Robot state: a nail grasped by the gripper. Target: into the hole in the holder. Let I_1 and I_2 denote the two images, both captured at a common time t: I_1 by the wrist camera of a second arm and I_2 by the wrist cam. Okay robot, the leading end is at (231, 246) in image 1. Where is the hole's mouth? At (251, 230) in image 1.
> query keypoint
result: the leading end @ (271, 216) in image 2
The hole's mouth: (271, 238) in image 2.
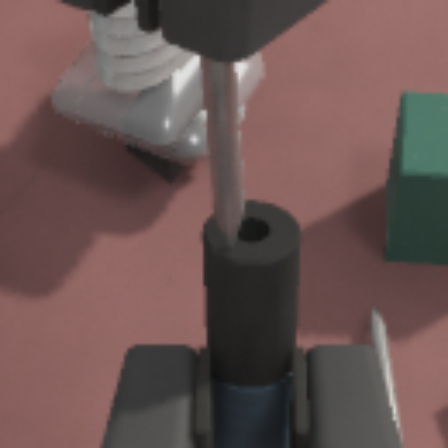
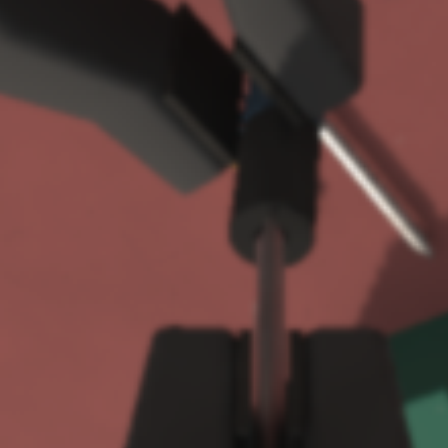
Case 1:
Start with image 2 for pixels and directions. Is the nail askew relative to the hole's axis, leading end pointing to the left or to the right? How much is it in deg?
3.3 degrees left

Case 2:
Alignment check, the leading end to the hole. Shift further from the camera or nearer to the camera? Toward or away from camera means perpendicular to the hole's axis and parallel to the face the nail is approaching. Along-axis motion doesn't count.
further

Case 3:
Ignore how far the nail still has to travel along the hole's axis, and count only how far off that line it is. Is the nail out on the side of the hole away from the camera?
No

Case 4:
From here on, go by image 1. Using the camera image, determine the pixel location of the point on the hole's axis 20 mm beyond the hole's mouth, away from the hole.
(251, 78)

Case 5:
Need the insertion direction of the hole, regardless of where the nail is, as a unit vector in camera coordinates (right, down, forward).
[0.00, 0.65, 0.76]

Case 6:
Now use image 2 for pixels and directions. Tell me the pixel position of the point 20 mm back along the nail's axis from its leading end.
(270, 326)

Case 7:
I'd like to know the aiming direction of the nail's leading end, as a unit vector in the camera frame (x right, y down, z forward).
[0.00, -0.74, 0.68]

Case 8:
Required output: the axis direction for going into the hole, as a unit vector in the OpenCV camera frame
[0.05, -0.73, 0.68]

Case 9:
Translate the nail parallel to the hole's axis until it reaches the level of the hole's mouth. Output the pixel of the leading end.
(271, 215)

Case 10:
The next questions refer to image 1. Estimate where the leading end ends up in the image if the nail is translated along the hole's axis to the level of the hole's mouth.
(231, 247)

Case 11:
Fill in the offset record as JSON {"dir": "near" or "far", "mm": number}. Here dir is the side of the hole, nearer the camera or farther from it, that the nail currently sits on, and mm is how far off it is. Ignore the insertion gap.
{"dir": "near", "mm": 2.9}
